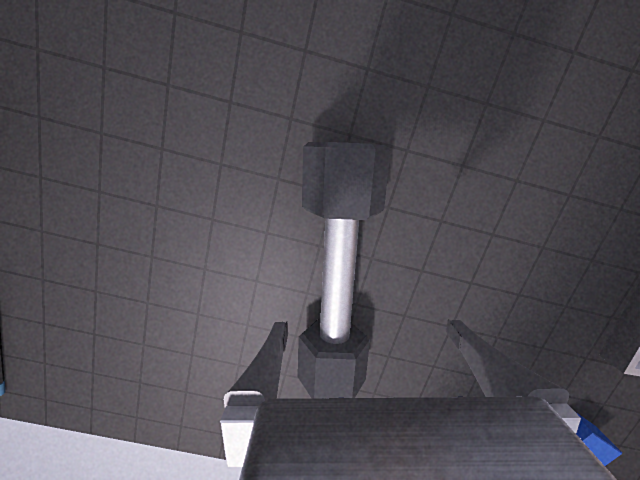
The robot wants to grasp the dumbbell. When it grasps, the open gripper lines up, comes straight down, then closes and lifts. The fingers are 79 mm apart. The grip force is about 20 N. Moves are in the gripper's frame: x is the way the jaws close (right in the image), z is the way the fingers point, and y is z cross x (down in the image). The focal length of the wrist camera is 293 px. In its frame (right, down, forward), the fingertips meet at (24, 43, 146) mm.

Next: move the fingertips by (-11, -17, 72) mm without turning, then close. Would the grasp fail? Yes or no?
Yes

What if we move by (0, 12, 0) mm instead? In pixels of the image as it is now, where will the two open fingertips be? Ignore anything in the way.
(289, 347) and (444, 346)

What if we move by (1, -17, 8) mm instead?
(289, 288) and (445, 286)

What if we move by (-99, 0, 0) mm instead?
(90, 329) and (247, 327)

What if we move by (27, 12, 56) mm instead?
(335, 295) and (449, 294)

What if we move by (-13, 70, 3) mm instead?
(271, 430) and (408, 429)

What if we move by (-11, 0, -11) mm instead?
(262, 341) and (433, 339)

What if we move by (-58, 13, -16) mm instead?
(160, 372) and (331, 371)

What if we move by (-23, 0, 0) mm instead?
(241, 327) and (399, 326)
